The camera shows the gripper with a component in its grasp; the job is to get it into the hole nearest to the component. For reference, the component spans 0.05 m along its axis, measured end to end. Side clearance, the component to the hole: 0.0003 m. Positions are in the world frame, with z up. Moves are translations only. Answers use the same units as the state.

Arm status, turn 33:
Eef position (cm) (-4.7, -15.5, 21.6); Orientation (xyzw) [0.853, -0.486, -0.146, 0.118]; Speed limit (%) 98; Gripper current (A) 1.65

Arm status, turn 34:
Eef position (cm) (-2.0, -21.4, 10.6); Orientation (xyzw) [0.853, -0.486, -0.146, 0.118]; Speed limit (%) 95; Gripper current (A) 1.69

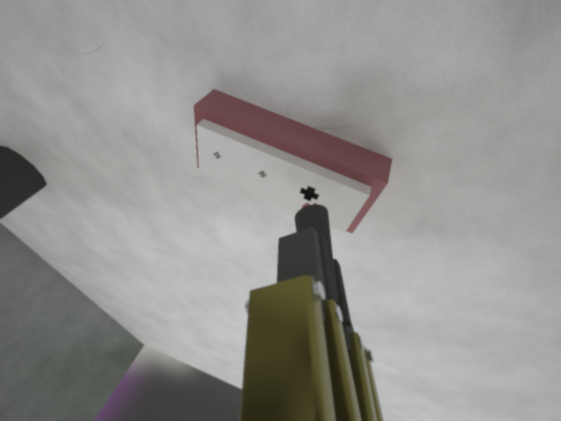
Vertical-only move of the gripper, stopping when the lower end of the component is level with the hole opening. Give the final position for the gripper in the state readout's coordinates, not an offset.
(-2.0, -21.4, 9.7)

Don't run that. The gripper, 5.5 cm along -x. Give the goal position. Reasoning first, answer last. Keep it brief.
Now at (-2.0, -21.4, 10.6)
Move by (-5.5, 0.0, 0.0)
x: -2.0 - 5.5 = -7.5
y: -21.4 + 0.0 = -21.4
z: 10.6 + 0.0 = 10.6
Answer: (-7.5, -21.4, 10.6)

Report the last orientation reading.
[0.853, -0.486, -0.146, 0.118]
